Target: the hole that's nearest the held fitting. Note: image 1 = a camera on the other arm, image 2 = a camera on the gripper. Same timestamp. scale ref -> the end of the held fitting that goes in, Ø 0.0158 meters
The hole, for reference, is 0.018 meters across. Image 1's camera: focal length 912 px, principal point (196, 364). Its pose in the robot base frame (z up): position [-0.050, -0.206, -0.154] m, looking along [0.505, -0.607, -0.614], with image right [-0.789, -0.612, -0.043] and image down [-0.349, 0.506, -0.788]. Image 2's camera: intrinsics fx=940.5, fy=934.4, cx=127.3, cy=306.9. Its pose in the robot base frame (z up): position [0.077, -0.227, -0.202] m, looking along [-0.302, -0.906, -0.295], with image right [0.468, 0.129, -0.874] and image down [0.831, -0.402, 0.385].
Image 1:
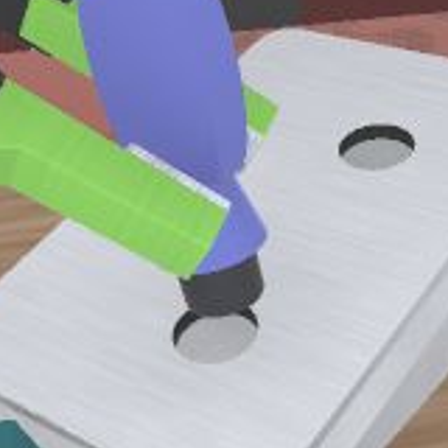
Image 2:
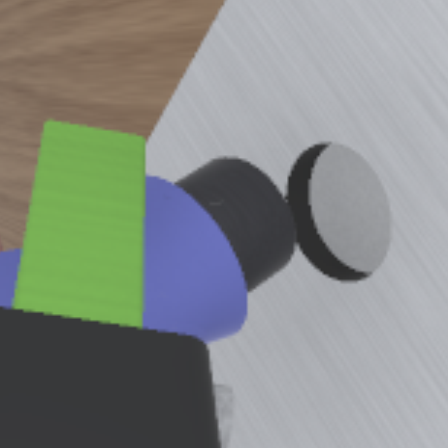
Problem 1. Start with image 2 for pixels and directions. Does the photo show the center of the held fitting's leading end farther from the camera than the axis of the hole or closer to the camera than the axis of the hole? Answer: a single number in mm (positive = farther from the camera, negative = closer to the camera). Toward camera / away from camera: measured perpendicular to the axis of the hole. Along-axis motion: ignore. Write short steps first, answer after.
Image 2: tip at (249, 212), hole at (335, 213)
Image 1: tip at (225, 296), hole at (215, 330)
Let g be the gap along the axis, d the offset away from image 2's camera, and s the offset downward in image 2
s ≈ -3.3 mm
In image 2 it looks 9.6 mm out along the axis: 0.73 g + 0.69 d + 0.01 s = 9.6
In image 1 it looks 3.6 mm across the axis (right is positive): 0.93 d - 0.36 s = 3.6
Solving: g = 10.7 mm, d = 2.6 mm
Answer: 2.6
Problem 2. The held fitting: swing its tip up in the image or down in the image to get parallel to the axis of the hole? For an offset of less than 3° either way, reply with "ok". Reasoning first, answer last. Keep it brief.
Tip at (249, 212)
10 mm back along its center line: (190, 252)
If it were straight, that would be at (184, 232)
The difference has a component of 20.4 px down in the image
At about 8.52 px/mm, that's 20.4 / 8.52 = 2.4 mm
Its rear end leans asin(2.4 / 10) = 14° that way, so its tip points up in the image
Answer: Down
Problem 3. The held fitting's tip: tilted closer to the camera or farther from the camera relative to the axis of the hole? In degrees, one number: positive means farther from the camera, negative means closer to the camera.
-3
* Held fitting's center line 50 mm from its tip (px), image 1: (155, 41)
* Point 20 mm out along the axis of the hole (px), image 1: (197, 259)
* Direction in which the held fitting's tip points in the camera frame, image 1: [0.25, 0.80, 0.55]
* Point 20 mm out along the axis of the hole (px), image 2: (211, 253)
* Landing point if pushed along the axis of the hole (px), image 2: (314, 193)
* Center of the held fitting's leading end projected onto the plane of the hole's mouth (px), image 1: (234, 333)
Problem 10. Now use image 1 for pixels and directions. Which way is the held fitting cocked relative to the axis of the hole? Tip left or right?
Right
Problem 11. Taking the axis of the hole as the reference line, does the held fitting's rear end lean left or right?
Left
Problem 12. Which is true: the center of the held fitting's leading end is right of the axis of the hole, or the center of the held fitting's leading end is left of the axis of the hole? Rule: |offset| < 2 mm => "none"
Right
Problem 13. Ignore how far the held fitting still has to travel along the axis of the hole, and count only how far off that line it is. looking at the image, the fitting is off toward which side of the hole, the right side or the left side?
the right side
